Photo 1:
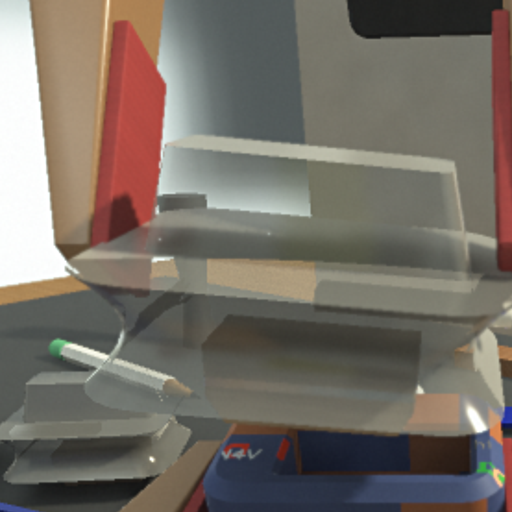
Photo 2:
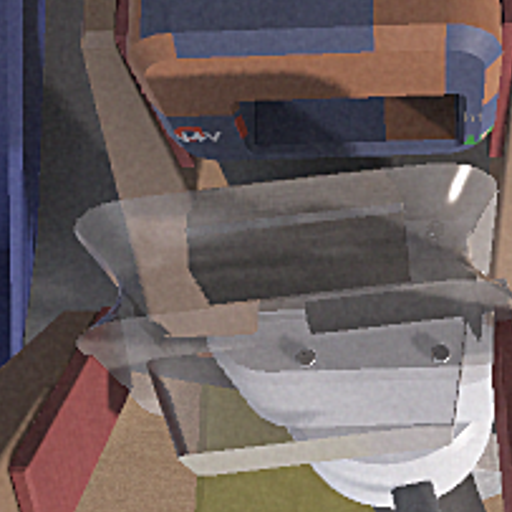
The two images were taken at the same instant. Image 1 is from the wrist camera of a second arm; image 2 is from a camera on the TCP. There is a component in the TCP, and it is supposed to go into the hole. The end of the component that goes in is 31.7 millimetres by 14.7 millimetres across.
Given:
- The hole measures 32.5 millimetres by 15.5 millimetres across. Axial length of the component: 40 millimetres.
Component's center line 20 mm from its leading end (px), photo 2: [308, 319]
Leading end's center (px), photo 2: [297, 197]
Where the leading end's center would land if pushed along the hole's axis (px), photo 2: [297, 140]
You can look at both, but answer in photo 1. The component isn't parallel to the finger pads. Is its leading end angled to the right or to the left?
Left
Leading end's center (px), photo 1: [318, 412]
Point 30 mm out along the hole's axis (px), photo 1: [366, 282]
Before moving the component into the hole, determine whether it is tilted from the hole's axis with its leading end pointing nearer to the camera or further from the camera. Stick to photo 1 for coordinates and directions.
Nearer
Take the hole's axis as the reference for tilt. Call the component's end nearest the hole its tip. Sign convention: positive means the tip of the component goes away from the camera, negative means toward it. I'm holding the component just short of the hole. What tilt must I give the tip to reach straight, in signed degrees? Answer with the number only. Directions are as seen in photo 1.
3
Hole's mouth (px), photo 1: [378, 447]
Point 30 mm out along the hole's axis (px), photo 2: [354, 315]
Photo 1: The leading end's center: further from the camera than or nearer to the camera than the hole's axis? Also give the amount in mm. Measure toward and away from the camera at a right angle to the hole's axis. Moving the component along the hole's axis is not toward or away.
3 mm nearer
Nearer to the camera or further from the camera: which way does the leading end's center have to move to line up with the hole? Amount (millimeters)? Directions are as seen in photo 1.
3 mm further
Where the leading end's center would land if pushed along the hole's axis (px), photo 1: [324, 461]
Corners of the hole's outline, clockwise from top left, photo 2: [235, 104], [459, 97], [457, 144], [254, 151]
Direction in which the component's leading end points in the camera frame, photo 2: [-0.12, -0.95, 0.30]
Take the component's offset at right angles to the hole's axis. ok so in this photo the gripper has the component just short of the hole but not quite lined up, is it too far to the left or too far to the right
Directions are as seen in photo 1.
too far to the left
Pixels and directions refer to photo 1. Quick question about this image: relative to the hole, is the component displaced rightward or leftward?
It's displaced leftward.
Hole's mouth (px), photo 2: [352, 125]
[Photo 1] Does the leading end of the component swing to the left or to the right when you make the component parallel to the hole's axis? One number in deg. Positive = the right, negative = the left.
6
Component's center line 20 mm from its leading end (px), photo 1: [318, 293]
